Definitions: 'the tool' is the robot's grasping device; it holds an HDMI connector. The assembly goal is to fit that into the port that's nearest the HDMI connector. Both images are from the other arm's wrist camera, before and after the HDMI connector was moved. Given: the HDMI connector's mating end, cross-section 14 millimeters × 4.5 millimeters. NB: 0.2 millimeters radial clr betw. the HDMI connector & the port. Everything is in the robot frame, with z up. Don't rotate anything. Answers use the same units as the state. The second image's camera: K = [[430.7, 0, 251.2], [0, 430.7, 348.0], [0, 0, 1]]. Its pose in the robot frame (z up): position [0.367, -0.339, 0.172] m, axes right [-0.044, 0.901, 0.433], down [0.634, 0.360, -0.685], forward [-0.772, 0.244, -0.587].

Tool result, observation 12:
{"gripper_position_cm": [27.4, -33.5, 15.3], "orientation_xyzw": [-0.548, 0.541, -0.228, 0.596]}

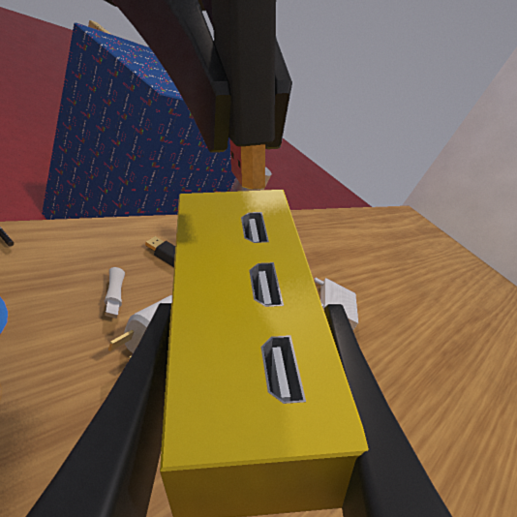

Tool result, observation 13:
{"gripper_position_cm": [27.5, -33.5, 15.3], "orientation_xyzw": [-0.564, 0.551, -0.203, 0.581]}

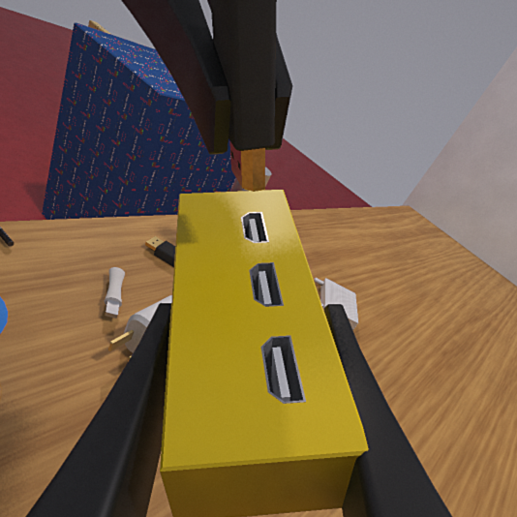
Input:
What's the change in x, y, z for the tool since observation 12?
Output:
[0.1, 0.0, 0.0]
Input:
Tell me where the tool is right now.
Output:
[27.5, -33.5, 15.3]
